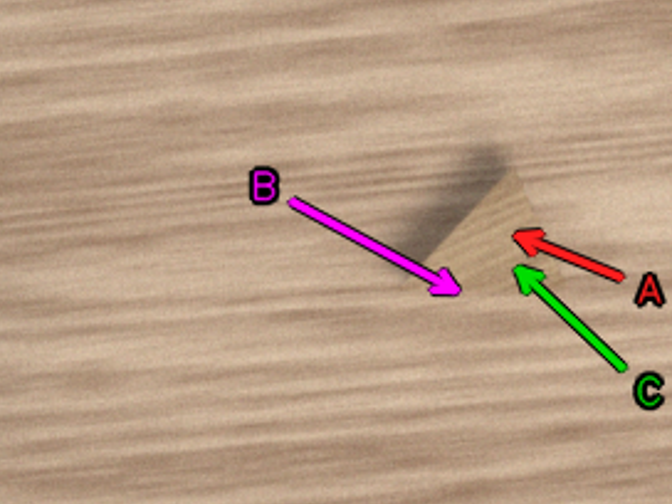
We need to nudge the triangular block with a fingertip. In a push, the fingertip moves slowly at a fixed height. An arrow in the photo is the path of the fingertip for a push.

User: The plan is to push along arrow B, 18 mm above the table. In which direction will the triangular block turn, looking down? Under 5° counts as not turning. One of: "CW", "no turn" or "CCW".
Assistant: CCW

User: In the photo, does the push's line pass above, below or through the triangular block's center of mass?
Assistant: Below it

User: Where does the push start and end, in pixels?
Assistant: From (292, 202) to (455, 290)
